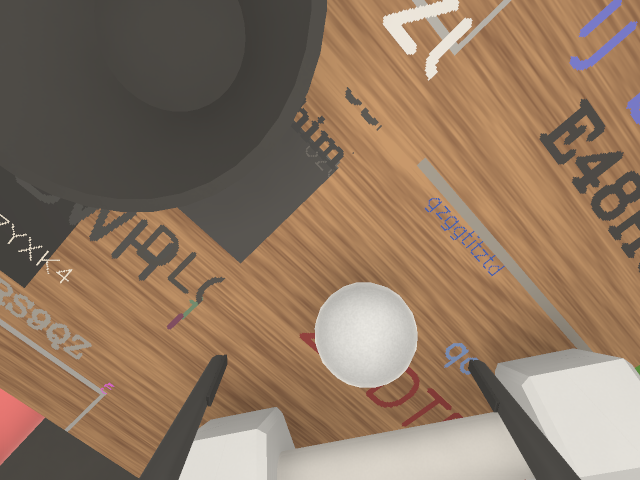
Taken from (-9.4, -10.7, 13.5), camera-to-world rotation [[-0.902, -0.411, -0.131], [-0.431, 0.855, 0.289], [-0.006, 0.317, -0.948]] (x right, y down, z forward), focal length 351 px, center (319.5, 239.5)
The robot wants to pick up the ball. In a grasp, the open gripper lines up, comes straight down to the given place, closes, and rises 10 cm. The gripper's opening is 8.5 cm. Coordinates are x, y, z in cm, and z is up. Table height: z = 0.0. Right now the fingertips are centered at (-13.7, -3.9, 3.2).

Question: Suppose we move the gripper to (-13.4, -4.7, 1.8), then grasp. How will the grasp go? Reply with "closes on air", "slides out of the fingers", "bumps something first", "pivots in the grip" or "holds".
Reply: holds

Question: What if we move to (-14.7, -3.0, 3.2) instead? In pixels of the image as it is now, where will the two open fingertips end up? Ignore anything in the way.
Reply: (246, 389) and (479, 393)

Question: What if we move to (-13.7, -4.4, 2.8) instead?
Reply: (235, 341) and (473, 346)
